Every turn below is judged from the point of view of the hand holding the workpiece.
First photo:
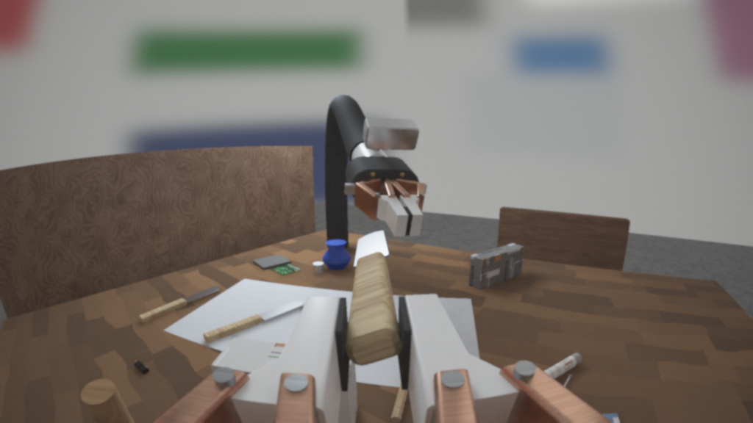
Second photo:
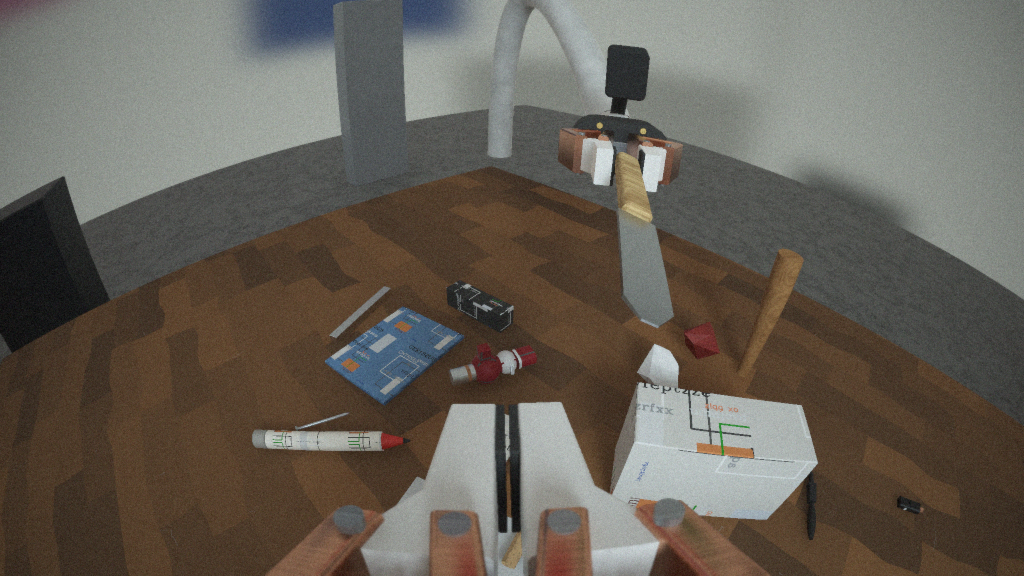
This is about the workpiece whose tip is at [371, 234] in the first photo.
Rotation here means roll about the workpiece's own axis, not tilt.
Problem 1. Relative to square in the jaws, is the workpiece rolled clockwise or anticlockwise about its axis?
anticlockwise
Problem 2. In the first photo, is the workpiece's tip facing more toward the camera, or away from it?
away
